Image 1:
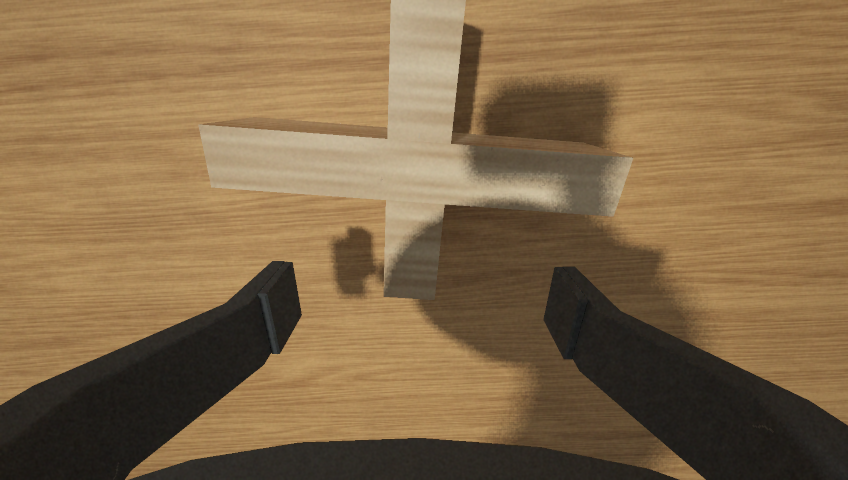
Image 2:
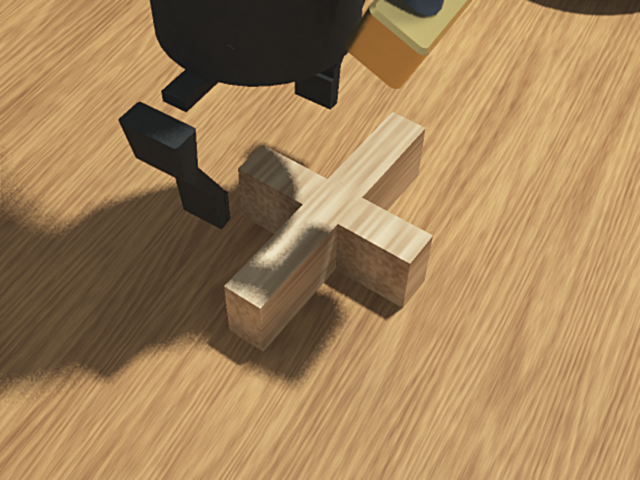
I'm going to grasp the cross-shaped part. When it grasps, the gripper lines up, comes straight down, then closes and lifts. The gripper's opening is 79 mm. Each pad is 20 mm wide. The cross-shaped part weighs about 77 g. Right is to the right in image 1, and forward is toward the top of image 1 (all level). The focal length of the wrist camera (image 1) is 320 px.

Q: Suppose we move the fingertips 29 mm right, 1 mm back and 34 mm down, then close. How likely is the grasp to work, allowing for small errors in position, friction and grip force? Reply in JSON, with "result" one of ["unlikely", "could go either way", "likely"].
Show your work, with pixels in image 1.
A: Open fingertips: (397, 244) and (588, 248)
Their height above the table: 12 mm
Way in: a finger hits the cross-shaped part at (388, 292).
Answer: {"result": "unlikely"}

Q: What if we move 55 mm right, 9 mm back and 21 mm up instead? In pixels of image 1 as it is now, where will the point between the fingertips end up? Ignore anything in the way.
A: (630, 365)

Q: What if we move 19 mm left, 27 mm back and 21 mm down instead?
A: (377, 318)

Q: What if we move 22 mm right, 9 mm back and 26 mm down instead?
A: (479, 275)

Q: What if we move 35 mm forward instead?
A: (422, 181)

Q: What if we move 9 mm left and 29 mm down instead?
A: (402, 251)

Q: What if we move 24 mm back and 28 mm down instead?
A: (423, 302)
